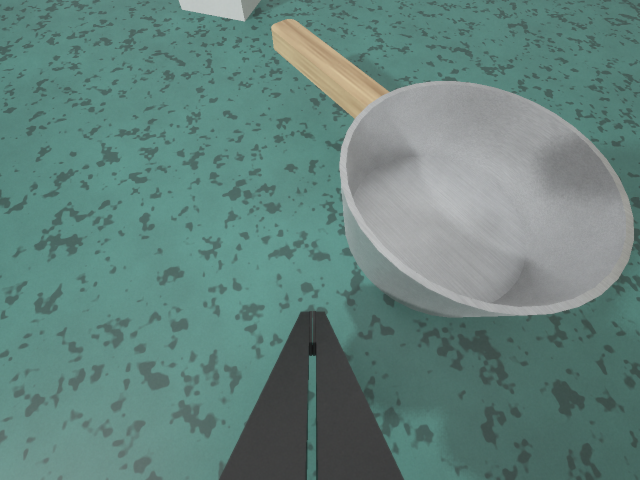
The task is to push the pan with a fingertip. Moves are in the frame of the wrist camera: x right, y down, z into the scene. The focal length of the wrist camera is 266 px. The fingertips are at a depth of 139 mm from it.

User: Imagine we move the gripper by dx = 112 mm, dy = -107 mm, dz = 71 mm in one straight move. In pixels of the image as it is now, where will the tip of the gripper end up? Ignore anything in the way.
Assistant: (457, 155)

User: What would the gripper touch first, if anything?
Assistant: The pan
